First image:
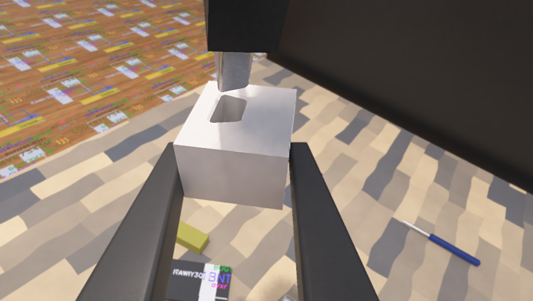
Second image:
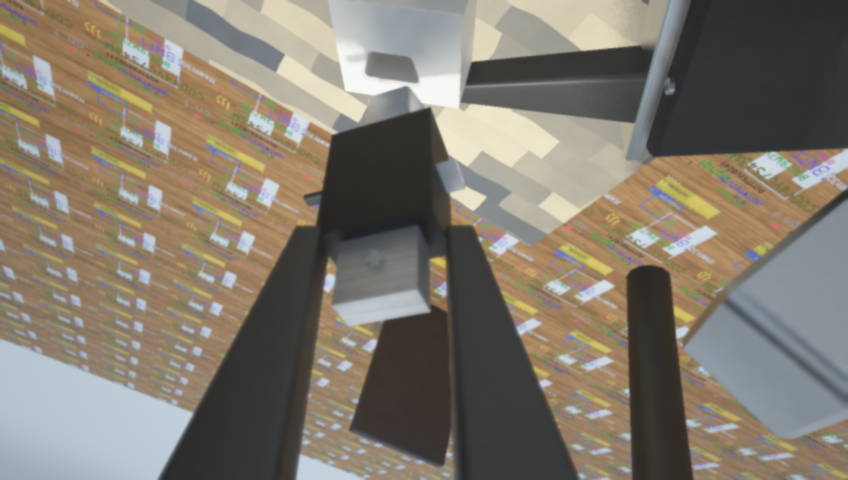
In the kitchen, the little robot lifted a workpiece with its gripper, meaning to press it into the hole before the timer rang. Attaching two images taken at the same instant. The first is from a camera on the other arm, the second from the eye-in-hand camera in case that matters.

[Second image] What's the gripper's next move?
Swing the workpiece's back end 10 degrees left and 14 degrees farther from the camera, pivoting on its leading end. Roll it 18 degrees clockwise, as seen from its back end. Move the workpiece 4.3 mm left and 4.0 mm farther from the camera. Then push it straight in.
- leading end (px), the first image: (231, 72)
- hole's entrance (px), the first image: (229, 107)
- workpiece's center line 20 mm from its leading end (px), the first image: (237, 8)
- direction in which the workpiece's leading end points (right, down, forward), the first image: [-0.15, 0.54, 0.83]
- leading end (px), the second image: (393, 103)
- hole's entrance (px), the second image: (390, 69)
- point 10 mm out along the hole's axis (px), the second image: (381, 92)
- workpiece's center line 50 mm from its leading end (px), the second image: (385, 236)
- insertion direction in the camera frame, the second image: [0.24, -0.85, 0.47]
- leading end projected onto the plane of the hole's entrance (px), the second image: (407, 65)
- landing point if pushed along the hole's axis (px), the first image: (233, 117)
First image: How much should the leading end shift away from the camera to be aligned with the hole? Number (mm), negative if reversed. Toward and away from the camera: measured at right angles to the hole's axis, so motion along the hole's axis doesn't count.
5.9
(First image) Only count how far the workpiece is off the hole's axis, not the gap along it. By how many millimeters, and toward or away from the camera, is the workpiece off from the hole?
5.9 mm toward the camera.
